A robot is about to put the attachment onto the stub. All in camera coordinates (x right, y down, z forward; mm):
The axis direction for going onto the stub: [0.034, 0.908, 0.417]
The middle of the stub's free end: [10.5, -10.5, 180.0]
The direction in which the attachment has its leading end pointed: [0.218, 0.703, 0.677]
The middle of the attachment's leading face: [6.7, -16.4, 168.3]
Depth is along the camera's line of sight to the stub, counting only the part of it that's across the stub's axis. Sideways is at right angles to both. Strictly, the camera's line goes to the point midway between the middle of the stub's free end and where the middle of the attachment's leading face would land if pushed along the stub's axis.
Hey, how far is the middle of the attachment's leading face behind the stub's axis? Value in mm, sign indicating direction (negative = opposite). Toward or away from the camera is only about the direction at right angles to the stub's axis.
-8.3
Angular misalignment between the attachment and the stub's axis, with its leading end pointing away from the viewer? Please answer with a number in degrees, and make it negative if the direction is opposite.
19.5
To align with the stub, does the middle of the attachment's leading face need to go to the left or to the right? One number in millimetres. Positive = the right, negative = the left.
3.2
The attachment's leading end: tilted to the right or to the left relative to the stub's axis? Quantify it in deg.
right, 10.0°
